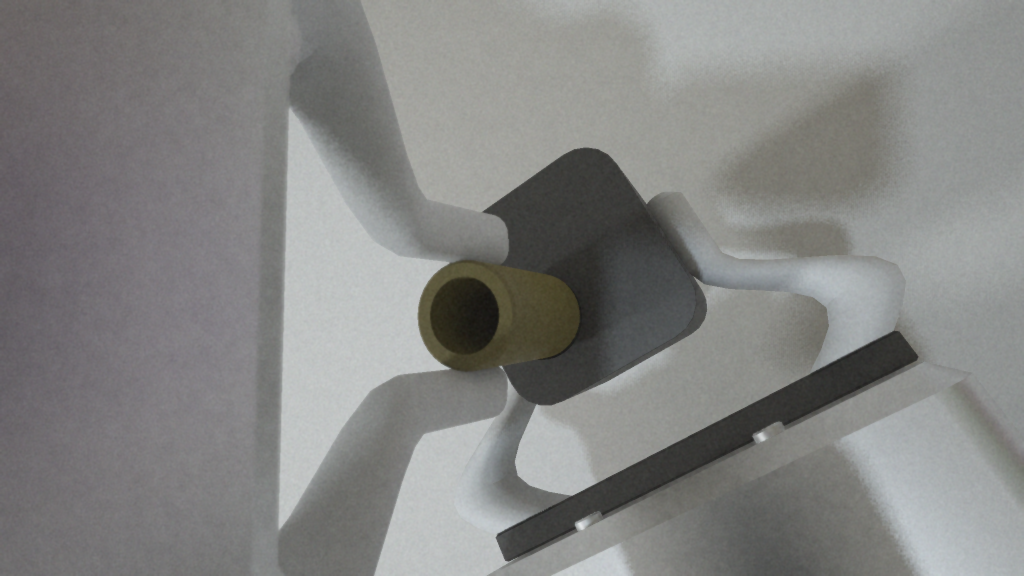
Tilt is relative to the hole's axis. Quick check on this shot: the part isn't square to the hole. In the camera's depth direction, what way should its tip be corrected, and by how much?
Away from the camera, 2°

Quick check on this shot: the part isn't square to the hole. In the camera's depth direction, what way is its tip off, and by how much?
Toward the camera, 2°

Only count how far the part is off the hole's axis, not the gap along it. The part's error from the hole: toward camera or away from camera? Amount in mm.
Toward camera, 0.9 mm.

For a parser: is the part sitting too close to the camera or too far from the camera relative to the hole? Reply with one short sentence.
It is too close to the camera.
